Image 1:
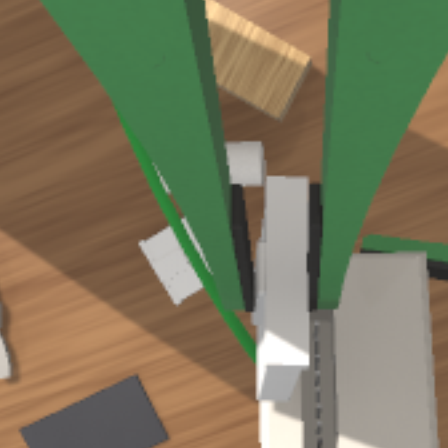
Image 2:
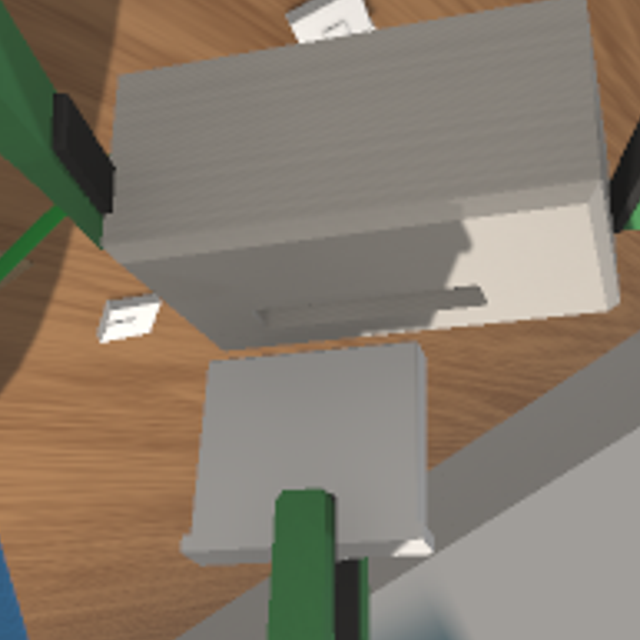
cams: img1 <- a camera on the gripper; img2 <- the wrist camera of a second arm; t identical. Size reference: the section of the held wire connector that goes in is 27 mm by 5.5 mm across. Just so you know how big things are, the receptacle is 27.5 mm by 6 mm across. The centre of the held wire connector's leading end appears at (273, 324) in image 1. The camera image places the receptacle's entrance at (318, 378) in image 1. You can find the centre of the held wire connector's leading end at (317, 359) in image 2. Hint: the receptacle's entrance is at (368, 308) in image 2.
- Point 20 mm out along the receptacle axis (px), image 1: (321, 342)
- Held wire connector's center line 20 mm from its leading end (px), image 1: (284, 280)
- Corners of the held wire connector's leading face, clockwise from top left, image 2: (207, 360), (417, 339), (427, 359), (224, 378)
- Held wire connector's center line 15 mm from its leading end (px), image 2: (310, 473)
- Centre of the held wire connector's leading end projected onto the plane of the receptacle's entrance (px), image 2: (317, 338)
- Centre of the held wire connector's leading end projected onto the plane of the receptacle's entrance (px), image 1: (274, 330)

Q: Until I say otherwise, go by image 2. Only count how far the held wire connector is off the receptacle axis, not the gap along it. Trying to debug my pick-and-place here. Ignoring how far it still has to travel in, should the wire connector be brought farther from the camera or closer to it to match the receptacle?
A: Closer

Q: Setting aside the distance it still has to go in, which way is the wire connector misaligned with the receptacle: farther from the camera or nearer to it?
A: Farther

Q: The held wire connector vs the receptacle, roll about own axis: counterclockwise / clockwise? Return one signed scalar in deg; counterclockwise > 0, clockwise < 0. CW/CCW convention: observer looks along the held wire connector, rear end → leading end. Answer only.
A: -1

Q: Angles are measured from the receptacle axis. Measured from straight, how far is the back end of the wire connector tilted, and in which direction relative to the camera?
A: 6°, toward the camera

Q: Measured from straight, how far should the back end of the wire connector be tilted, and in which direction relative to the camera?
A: 6°, away from the camera

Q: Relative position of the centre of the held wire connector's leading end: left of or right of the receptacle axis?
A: Left

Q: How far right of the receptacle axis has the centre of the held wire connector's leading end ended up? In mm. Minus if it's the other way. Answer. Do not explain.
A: -6.1

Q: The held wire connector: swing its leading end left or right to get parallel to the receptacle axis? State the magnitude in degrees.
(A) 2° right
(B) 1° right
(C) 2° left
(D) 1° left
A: C

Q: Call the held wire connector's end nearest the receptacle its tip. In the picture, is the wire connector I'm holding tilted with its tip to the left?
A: No
